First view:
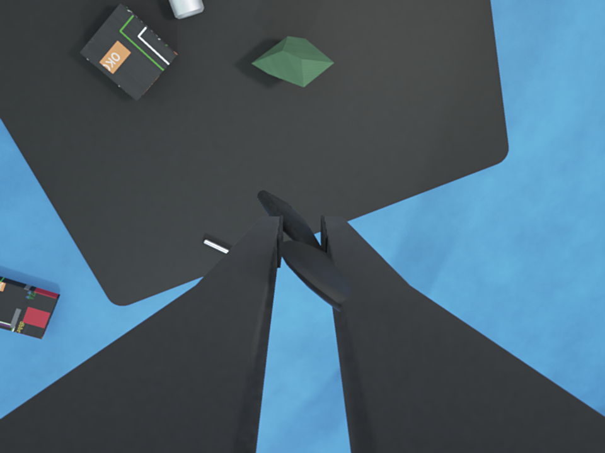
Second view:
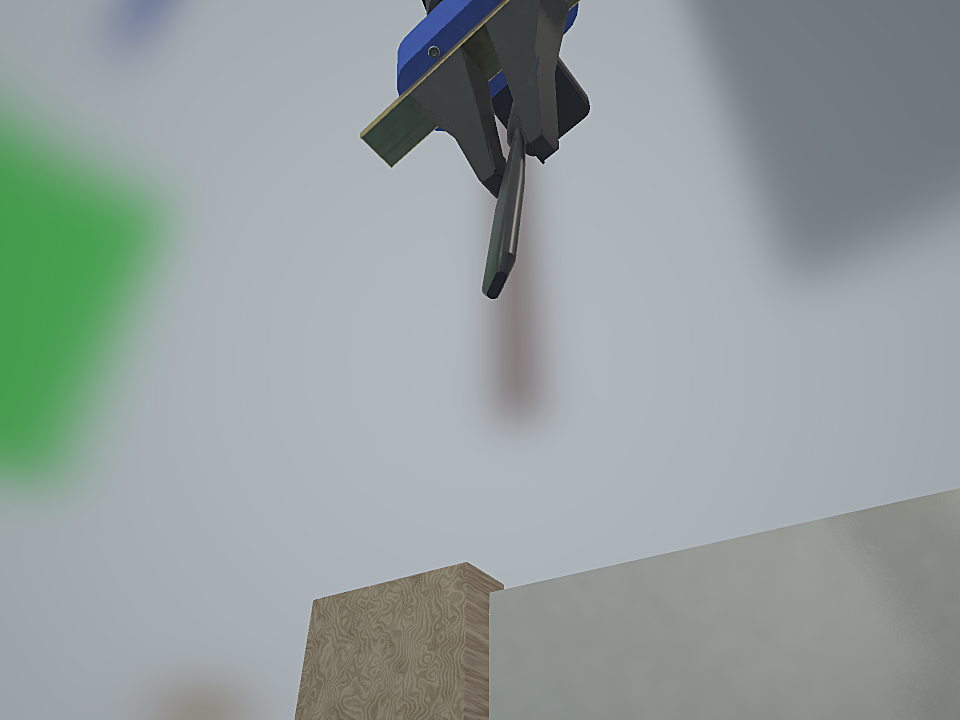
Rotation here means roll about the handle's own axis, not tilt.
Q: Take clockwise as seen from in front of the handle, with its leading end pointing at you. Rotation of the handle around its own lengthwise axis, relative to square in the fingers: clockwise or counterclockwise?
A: counterclockwise
